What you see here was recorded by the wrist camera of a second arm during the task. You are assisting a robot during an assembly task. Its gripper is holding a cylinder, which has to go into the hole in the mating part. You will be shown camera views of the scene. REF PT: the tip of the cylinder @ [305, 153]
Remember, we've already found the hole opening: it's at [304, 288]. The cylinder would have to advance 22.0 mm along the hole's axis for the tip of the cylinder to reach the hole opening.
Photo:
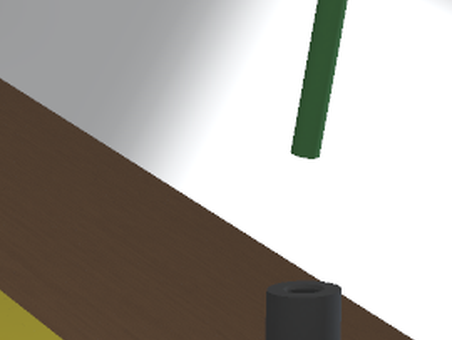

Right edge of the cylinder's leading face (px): [319, 155]
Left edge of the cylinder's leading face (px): [290, 151]
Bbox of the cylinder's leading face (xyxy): [290, 148, 319, 158]
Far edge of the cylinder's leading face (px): [305, 149]
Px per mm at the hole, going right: 5.9
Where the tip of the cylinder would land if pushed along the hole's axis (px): [301, 279]
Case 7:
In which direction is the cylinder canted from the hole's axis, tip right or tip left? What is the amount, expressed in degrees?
Left, 9 degrees
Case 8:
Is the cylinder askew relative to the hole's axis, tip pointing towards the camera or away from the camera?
Away
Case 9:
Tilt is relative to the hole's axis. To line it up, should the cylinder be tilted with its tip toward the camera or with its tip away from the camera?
Tilt it 13° with its tip toward the camera.
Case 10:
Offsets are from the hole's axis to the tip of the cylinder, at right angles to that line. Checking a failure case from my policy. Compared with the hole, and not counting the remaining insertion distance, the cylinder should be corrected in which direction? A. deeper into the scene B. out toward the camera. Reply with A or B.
B
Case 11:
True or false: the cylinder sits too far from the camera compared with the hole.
True
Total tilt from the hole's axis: 16 degrees
